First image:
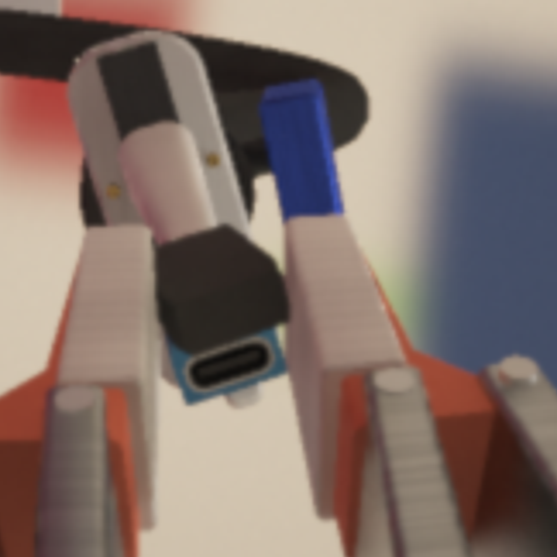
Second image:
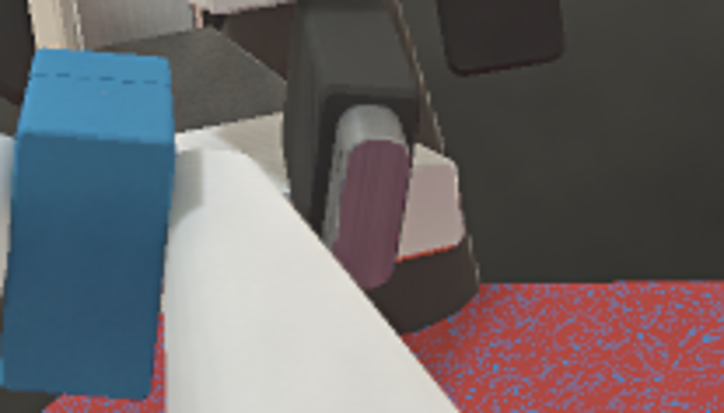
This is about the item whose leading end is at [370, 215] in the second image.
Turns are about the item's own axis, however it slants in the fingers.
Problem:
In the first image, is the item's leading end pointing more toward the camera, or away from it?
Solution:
Away
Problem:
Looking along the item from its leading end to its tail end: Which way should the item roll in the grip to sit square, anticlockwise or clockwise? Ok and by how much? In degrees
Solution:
Anticlockwise, 13 deg
